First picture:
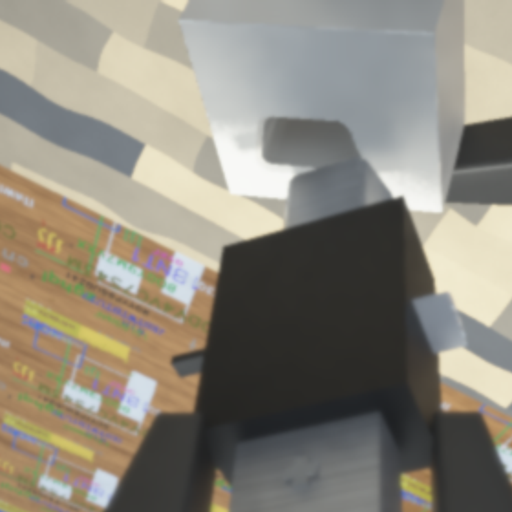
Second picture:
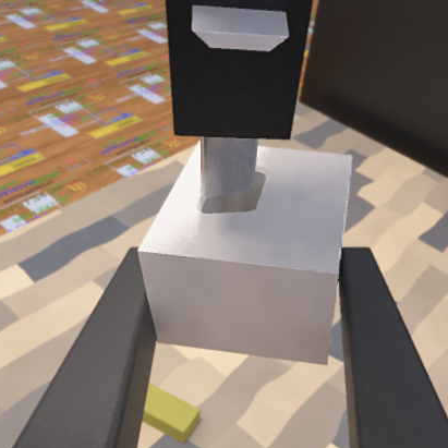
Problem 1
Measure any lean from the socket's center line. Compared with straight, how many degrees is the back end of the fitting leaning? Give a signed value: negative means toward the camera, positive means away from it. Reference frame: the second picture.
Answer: -14°
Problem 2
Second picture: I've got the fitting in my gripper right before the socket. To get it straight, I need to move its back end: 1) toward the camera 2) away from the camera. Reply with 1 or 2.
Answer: 2
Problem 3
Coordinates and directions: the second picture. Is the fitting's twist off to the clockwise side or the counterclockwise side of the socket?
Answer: counterclockwise
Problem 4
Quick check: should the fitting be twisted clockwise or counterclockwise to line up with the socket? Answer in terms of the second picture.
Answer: clockwise
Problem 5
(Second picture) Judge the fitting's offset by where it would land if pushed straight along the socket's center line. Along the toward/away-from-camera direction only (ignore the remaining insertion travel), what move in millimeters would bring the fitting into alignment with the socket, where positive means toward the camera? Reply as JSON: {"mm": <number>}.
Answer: {"mm": -6.7}
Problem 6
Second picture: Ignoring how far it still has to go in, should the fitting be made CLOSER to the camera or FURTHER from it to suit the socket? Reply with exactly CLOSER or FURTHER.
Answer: FURTHER
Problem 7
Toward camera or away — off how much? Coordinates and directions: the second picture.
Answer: 6.7 mm toward the camera.
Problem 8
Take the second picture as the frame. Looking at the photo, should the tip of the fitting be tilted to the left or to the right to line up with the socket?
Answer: To the right.
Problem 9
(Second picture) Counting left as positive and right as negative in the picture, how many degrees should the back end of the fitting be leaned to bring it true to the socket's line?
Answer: 4°
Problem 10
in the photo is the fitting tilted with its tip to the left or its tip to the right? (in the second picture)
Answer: left
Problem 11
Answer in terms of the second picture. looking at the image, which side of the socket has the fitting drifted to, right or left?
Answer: left
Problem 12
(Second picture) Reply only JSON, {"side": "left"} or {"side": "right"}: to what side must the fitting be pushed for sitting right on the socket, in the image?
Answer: {"side": "right"}
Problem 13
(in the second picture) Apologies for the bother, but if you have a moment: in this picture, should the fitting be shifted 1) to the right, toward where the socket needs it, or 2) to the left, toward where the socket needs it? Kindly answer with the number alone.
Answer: 1
